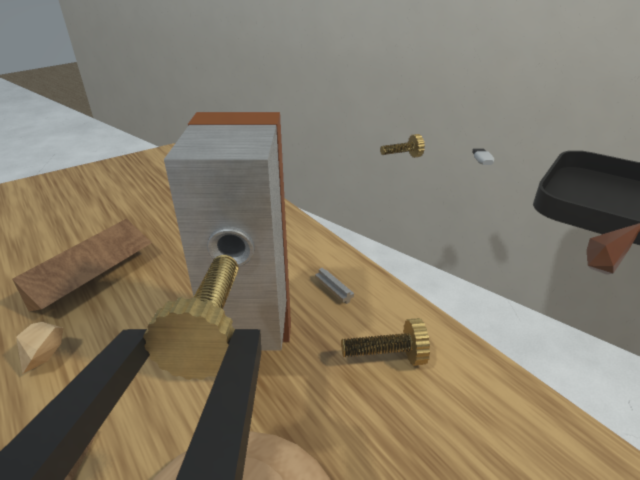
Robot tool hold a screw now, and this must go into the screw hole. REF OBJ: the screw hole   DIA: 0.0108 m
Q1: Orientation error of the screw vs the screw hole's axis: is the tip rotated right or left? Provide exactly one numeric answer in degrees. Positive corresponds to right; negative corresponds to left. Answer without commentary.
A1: 5

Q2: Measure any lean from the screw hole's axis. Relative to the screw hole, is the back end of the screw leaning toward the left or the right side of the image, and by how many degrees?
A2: Toward the left side, 5 degrees

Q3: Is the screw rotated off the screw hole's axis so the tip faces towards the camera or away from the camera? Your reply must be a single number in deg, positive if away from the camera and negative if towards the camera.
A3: 5

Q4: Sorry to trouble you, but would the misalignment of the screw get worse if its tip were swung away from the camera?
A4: Yes
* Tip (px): (225, 266)
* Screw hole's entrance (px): (230, 249)
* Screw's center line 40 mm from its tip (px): (190, 340)
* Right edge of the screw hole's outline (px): (244, 253)
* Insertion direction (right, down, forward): [0.00, -0.56, 0.83]
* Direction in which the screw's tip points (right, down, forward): [0.05, -0.46, 0.88]
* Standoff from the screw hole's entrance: 10 mm
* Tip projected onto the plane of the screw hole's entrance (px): (230, 249)
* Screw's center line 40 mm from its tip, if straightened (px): (199, 352)
